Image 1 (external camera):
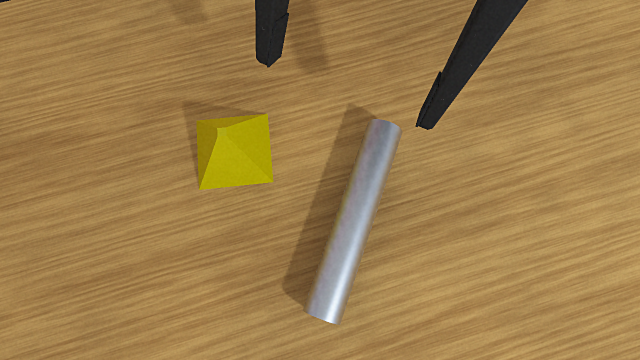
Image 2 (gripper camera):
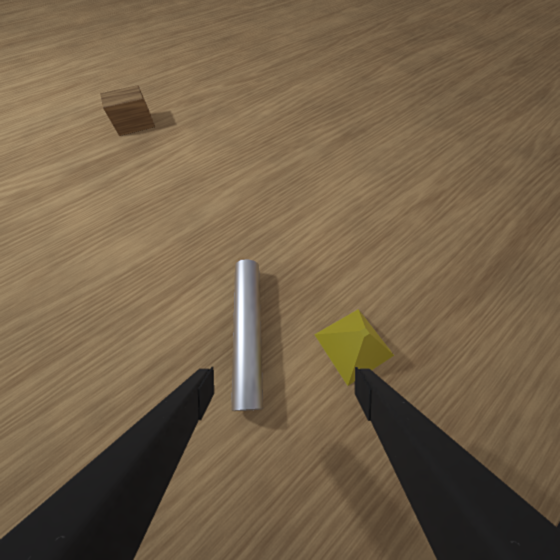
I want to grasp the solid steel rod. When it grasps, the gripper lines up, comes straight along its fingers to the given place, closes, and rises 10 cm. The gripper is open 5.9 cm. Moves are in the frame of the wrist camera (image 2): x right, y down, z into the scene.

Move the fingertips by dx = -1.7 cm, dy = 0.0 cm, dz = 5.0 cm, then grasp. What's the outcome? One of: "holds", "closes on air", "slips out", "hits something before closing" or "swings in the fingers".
holds

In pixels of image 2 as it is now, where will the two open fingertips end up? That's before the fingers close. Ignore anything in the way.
(208, 348) and (303, 348)

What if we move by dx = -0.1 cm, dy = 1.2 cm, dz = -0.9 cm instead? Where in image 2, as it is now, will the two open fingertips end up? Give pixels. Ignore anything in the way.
(206, 420) and (359, 421)

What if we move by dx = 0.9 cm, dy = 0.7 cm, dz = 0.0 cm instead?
(234, 397) and (375, 397)
